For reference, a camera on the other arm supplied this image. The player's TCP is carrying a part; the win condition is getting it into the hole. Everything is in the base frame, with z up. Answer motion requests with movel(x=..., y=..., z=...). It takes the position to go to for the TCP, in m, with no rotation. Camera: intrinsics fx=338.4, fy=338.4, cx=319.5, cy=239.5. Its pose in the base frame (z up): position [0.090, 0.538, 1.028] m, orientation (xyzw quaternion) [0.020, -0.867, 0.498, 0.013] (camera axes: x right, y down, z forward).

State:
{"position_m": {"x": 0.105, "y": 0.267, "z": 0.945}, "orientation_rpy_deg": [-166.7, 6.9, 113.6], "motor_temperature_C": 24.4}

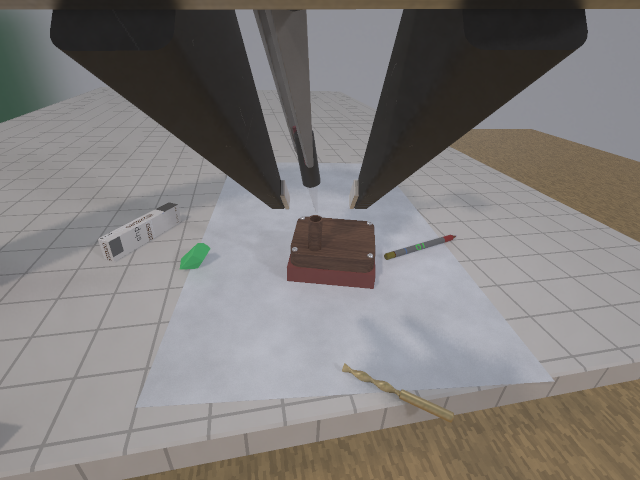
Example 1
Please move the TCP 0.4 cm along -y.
movel(x=0.105, y=0.263, z=0.945)
